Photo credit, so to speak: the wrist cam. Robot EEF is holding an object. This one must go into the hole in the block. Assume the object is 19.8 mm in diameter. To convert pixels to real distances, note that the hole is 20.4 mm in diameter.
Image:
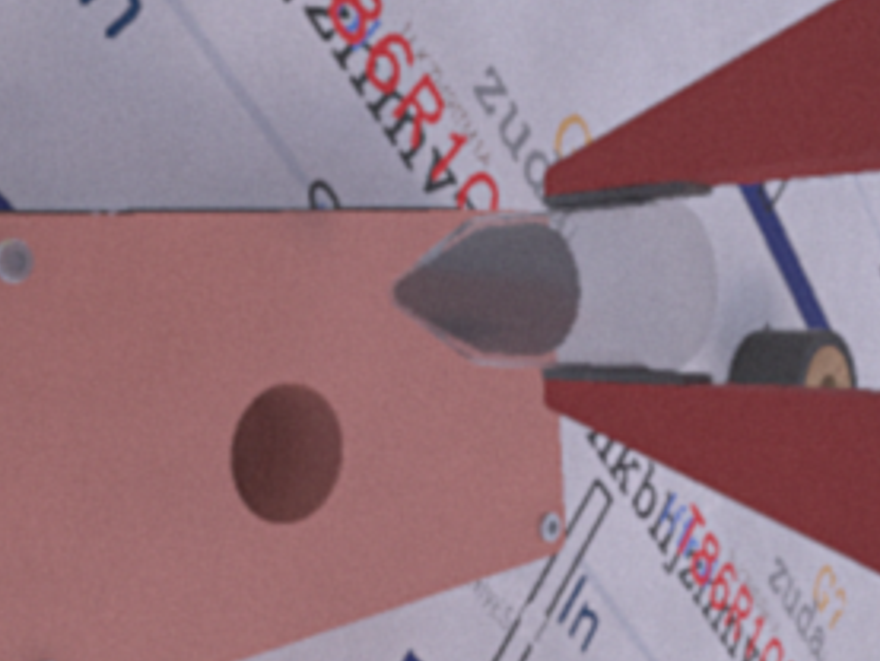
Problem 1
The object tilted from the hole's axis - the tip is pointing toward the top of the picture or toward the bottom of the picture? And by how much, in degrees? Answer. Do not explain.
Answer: 0°
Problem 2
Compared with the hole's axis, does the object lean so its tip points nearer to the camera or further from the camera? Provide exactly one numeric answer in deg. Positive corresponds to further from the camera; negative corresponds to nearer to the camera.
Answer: 2
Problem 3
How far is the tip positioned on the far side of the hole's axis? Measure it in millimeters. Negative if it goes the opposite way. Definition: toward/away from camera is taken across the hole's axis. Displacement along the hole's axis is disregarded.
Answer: 9.4
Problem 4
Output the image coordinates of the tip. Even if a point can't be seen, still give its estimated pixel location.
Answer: (401,293)
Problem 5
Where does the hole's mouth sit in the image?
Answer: (289,453)
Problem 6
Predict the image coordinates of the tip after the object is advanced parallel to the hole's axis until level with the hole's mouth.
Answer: (346,295)
